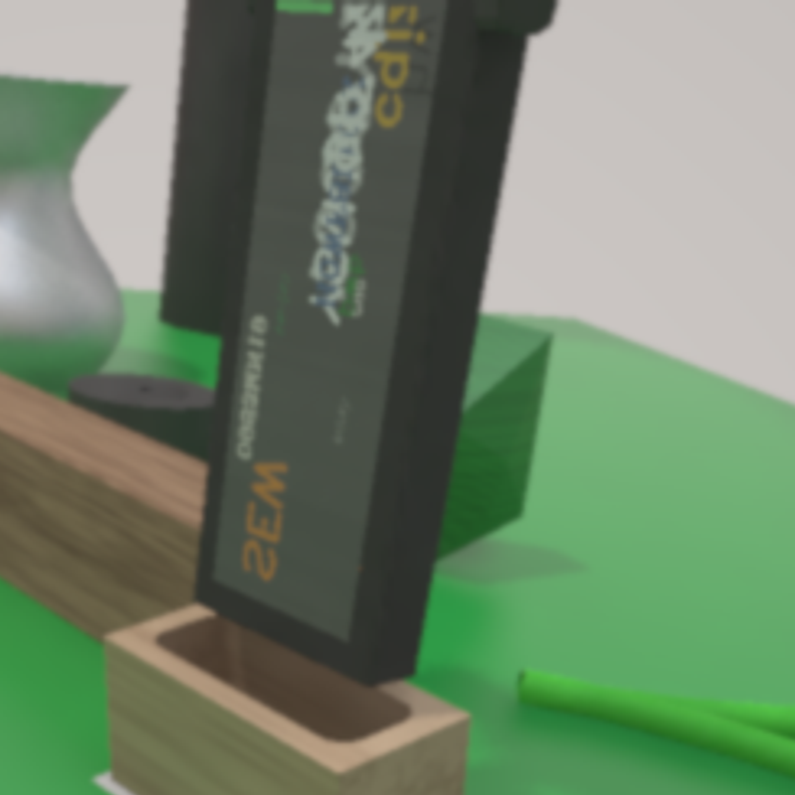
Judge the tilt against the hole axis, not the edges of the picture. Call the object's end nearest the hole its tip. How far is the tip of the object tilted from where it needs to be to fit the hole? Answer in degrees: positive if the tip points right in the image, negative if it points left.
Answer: -6.2°
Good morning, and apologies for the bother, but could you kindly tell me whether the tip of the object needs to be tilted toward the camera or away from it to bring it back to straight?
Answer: Away
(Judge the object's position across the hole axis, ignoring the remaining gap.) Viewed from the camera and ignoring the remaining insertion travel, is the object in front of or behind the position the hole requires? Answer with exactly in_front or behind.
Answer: behind
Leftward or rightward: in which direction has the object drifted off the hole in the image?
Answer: Rightward
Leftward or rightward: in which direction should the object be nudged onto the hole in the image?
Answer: Leftward
